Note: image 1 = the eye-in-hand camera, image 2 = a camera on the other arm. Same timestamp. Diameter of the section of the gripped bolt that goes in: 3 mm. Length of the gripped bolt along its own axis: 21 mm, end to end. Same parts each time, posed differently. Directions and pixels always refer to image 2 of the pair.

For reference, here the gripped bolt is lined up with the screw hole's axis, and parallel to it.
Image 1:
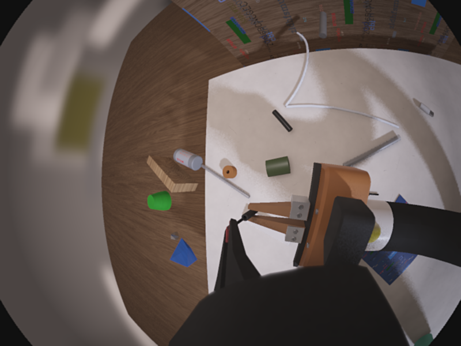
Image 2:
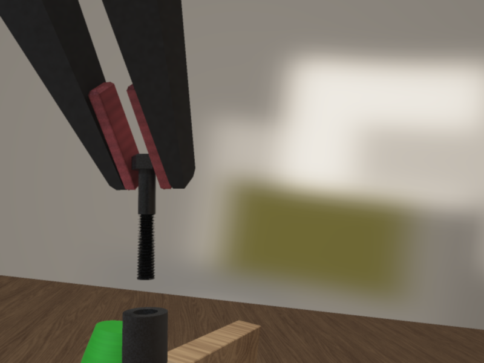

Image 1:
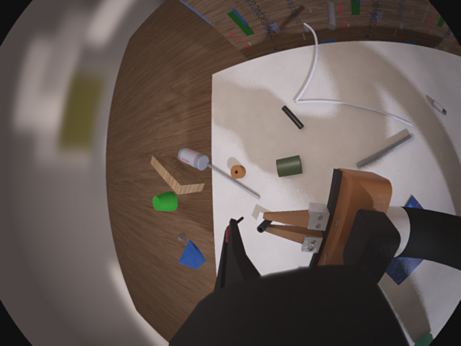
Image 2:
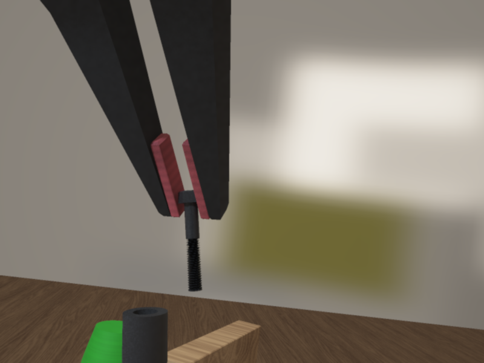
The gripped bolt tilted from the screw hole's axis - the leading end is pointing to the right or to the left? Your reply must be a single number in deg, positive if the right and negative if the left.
3

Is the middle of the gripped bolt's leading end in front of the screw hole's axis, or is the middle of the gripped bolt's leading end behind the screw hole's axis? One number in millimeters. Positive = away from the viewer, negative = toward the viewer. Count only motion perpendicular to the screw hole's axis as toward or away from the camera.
17
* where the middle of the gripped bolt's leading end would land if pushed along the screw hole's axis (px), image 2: (195, 291)

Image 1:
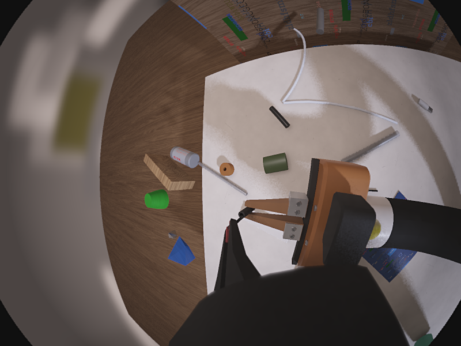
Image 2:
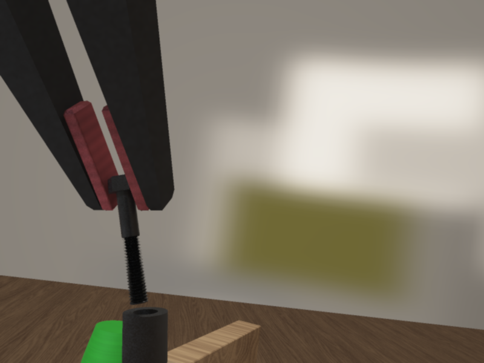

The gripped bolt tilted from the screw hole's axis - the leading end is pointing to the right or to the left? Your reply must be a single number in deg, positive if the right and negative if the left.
8

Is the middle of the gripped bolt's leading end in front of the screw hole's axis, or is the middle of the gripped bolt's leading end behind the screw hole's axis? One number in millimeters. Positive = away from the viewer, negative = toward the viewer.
-2
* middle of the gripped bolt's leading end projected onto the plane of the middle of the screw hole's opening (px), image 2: (139, 314)

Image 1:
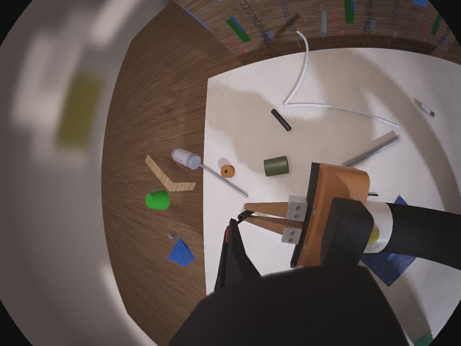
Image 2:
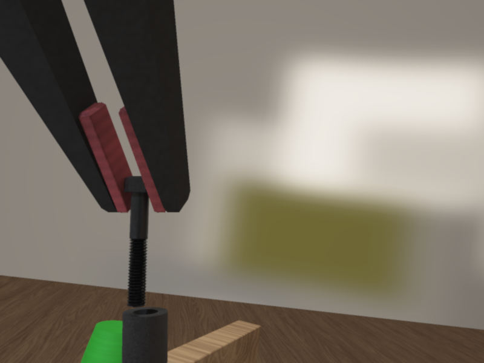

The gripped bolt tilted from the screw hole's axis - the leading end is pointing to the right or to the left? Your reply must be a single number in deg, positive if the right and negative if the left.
-1

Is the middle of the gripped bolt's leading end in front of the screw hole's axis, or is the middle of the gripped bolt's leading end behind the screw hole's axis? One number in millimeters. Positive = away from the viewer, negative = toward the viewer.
-2
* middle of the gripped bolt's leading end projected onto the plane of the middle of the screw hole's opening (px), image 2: (136, 314)

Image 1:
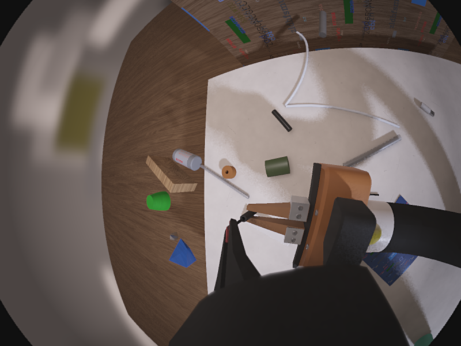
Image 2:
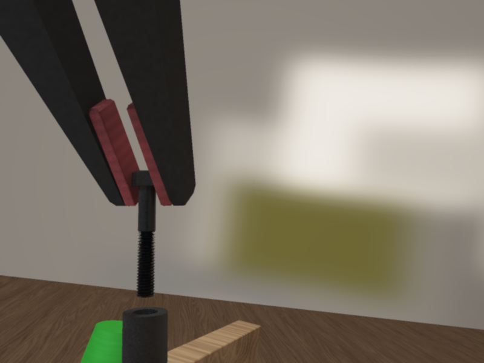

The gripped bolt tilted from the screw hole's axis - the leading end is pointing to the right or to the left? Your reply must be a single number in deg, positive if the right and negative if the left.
0

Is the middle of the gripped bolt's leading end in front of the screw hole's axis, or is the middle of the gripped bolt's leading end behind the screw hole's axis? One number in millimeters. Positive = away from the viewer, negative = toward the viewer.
0
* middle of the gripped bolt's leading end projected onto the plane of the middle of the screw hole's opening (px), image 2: (145, 311)
